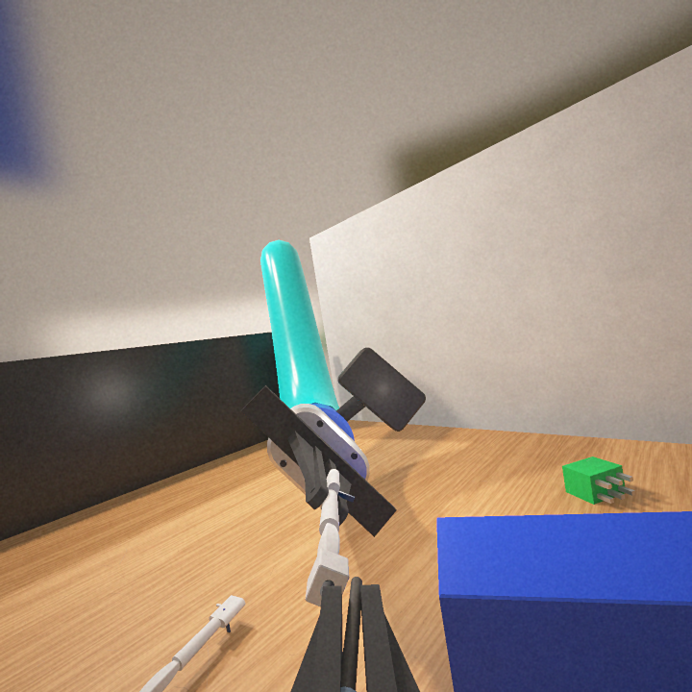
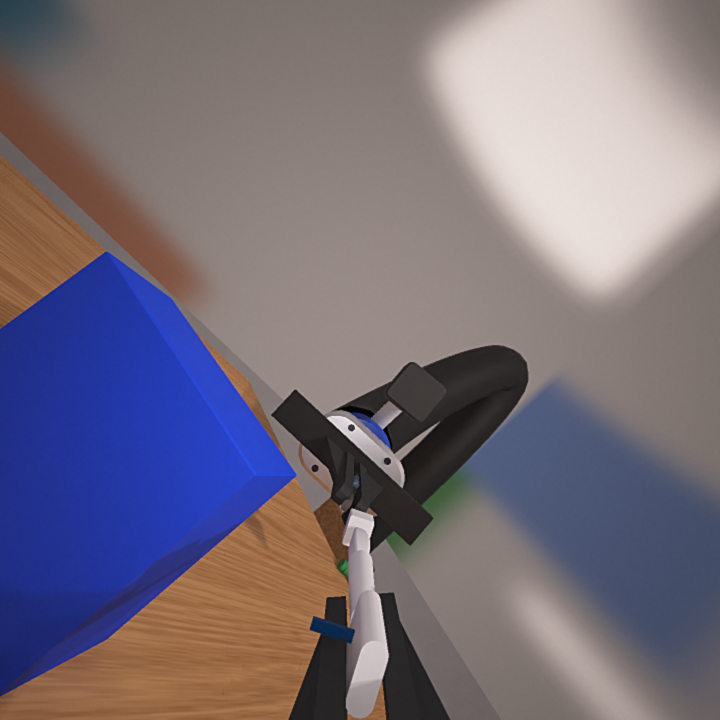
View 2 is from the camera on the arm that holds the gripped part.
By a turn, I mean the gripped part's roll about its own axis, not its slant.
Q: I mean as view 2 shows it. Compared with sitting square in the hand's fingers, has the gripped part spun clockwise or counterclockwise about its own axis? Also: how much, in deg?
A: Clockwise, 21 deg

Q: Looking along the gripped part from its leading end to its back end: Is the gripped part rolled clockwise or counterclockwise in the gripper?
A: Counterclockwise

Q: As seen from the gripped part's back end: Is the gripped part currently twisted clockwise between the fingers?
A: Yes

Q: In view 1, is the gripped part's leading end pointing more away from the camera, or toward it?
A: Toward
